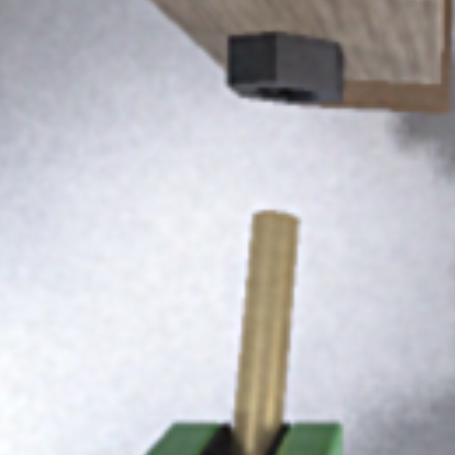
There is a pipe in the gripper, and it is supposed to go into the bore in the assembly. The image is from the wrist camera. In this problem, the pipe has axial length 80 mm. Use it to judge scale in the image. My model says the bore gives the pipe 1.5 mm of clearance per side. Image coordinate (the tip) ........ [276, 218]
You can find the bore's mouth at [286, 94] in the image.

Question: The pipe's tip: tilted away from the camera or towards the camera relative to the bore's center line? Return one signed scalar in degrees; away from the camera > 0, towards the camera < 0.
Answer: 16
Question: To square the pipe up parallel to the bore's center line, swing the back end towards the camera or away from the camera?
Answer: away
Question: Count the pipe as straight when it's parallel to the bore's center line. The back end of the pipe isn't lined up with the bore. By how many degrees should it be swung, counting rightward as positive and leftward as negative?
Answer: +3°
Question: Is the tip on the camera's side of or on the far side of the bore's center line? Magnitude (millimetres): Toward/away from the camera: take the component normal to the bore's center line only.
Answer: Unclear from this view: somewhere between 15.0 mm to the camera's side and 3.0 mm to the far side. A closer look or another angle would help.
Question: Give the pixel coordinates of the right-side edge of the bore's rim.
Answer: [317, 96]
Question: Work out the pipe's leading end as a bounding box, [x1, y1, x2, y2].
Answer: [251, 210, 300, 226]
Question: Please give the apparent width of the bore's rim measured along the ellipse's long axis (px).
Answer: 62
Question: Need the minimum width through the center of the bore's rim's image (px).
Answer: 11
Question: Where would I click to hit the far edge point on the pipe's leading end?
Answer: [275, 225]
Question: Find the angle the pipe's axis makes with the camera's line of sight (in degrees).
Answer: 72
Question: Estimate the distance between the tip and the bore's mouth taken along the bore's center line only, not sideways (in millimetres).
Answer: 27.2
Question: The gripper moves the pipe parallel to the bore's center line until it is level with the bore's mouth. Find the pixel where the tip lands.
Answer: [280, 88]
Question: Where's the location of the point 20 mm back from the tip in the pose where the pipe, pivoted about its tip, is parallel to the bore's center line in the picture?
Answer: [273, 312]
